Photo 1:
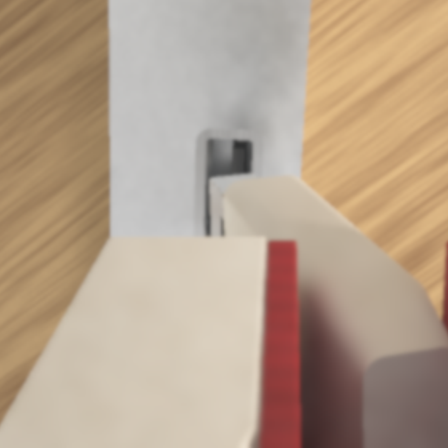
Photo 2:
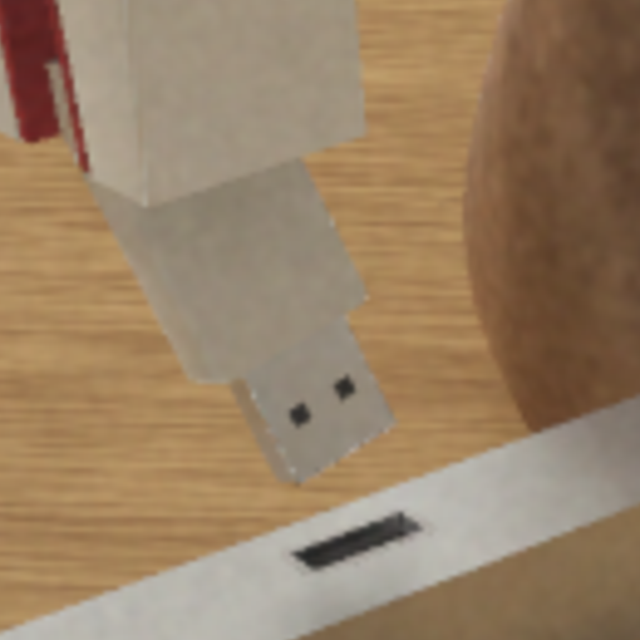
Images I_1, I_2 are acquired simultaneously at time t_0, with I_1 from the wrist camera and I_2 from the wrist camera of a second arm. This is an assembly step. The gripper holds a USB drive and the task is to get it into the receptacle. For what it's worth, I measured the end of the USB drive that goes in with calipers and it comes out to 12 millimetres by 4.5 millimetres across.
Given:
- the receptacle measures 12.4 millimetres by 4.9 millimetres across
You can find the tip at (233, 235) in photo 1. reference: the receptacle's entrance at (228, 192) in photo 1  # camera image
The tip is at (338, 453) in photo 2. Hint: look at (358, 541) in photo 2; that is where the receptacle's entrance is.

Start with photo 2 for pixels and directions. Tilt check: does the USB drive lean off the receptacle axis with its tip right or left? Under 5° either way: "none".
right

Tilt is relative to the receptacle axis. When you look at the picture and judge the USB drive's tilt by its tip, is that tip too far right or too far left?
The tip is too far right.

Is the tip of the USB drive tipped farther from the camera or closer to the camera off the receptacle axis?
closer

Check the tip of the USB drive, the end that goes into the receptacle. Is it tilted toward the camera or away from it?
Toward the camera

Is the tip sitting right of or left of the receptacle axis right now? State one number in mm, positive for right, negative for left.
-0.5

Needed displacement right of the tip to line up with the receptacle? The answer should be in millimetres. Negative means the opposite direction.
+0.5

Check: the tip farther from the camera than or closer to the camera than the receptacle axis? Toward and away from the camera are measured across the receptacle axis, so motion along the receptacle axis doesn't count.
farther

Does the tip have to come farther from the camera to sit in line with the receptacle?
no

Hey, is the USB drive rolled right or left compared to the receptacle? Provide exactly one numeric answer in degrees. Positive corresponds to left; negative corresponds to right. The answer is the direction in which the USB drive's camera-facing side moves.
-3
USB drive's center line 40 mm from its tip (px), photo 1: (388, 442)
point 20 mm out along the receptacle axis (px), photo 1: (214, 296)
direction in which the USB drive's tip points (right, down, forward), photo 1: [-0.28, -0.13, 0.95]
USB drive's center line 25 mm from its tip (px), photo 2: (218, 215)
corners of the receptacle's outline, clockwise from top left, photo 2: (289, 554), (400, 512), (426, 529), (314, 571)
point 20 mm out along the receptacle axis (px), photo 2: (327, 352)
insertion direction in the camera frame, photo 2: [0.03, 0.84, 0.54]
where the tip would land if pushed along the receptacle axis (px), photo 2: (351, 537)
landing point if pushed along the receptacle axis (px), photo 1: (238, 192)
